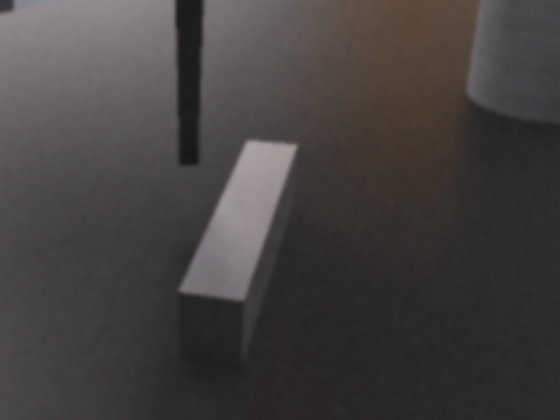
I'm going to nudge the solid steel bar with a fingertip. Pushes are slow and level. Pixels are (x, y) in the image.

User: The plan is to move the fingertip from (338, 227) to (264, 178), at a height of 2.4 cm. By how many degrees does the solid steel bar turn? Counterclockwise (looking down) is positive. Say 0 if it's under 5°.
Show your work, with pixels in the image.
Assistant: In the image, it goes mostly left.
The center of mass is at (244, 240). Projected to the push's height, it's at (245, 223).
The push's line passes above the center of mass.
Pushing left, above the center of mass, turns it counterclockwise.
Answer: 11
